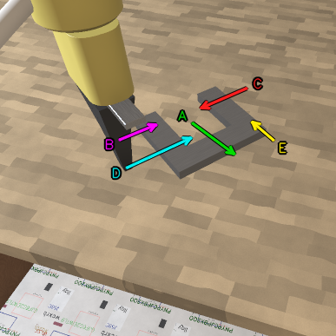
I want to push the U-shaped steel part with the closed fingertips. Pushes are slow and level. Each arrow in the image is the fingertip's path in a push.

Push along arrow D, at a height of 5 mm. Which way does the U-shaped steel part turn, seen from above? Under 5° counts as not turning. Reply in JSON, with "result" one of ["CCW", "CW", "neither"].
{"result": "neither"}
